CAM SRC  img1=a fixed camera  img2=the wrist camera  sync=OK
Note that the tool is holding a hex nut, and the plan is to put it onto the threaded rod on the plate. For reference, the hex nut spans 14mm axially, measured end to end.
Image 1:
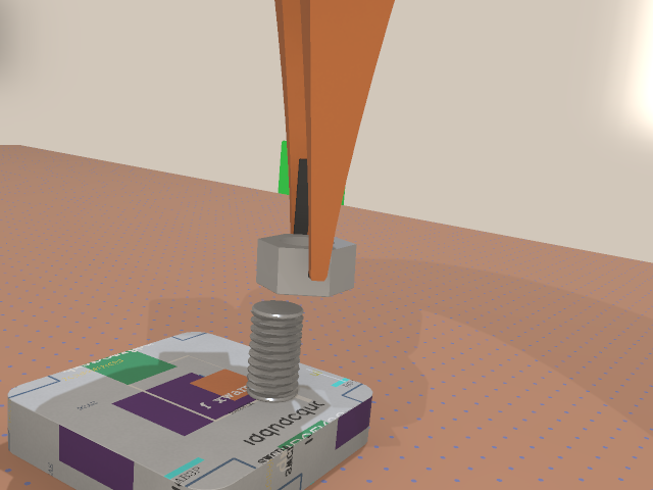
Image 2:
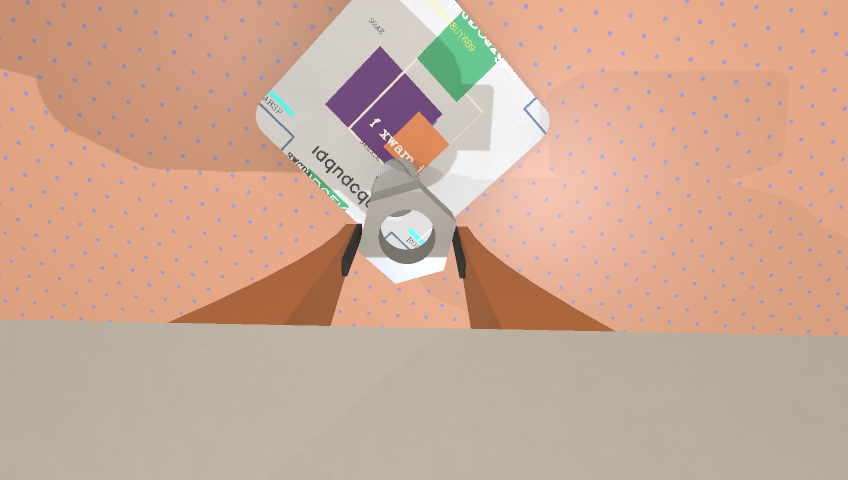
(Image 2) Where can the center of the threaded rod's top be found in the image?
(394, 194)
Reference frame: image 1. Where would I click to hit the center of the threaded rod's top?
(278, 307)
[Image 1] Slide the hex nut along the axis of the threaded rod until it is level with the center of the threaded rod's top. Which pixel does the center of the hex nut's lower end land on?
(303, 304)
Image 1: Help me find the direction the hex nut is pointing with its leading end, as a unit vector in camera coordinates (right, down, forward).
[-0.05, 0.98, 0.18]
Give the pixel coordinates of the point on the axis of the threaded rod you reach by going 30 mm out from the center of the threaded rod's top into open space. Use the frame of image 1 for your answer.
(285, 207)
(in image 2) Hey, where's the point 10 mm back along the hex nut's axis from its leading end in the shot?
(407, 233)
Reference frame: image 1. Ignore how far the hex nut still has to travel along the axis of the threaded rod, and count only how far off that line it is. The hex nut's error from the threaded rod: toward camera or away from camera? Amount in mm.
Away from camera, 5.5 mm.
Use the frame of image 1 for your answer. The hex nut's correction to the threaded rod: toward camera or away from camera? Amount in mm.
Toward camera, 5.5 mm.
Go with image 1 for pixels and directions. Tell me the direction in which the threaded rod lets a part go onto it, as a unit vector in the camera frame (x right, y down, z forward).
[-0.09, 0.98, 0.20]
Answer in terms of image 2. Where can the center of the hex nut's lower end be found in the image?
(406, 224)
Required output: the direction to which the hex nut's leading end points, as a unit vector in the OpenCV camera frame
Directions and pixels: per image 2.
[-0.04, -0.29, 0.96]
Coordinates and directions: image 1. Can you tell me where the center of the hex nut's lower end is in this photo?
(305, 285)
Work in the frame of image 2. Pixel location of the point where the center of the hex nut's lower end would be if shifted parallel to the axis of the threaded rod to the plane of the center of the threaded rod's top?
(407, 219)
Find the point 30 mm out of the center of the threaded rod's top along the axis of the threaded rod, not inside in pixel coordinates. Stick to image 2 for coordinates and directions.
(389, 220)
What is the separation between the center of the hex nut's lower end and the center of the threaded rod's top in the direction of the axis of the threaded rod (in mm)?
5.7 mm
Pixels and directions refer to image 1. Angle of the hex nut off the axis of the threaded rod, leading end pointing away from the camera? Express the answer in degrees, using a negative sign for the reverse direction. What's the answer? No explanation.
-2
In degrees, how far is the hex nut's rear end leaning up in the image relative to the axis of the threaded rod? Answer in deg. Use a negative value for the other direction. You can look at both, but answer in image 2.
1
